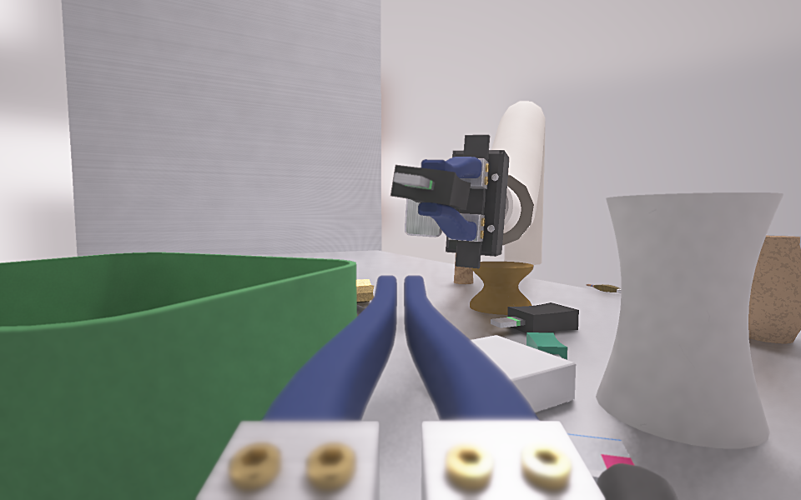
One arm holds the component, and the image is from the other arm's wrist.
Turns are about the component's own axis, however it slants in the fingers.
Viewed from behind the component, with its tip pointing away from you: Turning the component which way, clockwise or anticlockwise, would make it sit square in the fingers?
Clockwise
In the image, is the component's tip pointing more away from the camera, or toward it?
Toward
